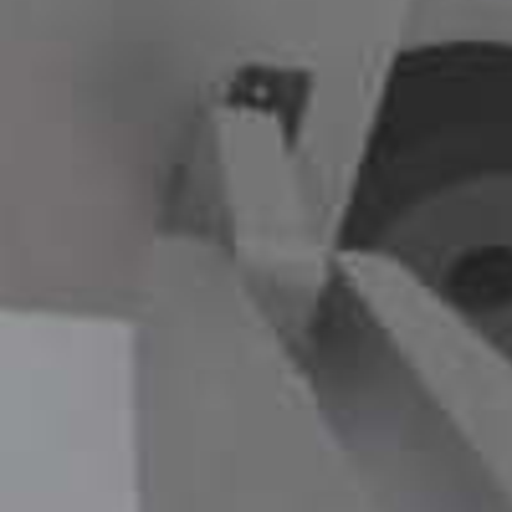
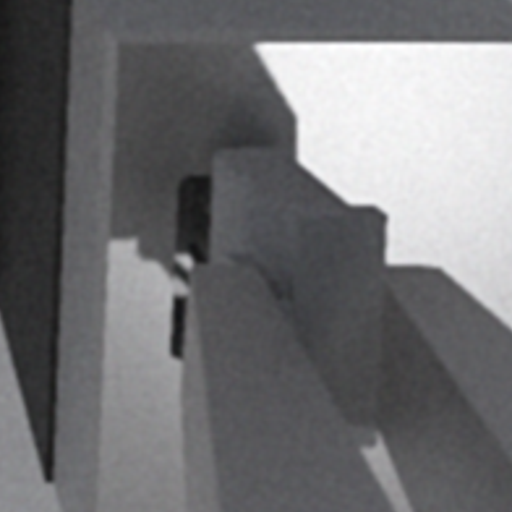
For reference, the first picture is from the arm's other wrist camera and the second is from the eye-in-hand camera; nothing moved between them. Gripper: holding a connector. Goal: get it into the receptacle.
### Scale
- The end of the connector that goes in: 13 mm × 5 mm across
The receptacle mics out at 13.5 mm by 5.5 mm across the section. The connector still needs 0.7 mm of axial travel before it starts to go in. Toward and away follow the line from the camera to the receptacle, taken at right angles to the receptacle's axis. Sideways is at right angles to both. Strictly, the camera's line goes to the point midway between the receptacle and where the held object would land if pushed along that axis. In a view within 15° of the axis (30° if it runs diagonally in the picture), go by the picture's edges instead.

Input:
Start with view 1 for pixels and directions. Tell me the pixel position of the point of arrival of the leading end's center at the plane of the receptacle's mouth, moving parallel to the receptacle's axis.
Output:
[220, 174]
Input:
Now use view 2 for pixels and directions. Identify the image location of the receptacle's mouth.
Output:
[214, 268]
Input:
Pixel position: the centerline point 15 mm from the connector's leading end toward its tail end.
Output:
[327, 323]
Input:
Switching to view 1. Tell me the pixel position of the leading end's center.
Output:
[222, 180]
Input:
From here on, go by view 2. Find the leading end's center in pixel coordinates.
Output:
[245, 239]
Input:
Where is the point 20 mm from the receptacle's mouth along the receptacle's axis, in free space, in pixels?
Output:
[292, 408]
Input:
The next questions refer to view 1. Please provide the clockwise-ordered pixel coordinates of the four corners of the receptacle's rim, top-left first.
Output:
[236, 63], [316, 71], [269, 229], [193, 222]
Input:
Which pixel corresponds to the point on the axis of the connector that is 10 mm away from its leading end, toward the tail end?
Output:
[241, 277]
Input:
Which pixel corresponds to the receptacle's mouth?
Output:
[253, 148]
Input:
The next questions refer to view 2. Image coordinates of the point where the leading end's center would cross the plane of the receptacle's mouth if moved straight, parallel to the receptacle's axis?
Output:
[242, 235]
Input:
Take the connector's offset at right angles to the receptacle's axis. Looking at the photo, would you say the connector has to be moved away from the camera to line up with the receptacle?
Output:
Yes
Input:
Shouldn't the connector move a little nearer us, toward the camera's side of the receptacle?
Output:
No
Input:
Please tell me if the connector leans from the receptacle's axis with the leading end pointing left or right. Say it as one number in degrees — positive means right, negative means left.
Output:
-6
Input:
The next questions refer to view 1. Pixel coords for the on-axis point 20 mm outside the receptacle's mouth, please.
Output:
[332, 342]
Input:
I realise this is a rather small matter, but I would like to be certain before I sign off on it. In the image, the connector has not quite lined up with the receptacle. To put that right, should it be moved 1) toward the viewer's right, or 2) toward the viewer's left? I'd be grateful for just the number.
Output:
1
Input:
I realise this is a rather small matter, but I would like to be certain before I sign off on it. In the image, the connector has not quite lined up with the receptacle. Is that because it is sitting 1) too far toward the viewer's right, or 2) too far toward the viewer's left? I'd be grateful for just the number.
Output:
2
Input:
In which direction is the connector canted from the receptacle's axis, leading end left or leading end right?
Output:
Right
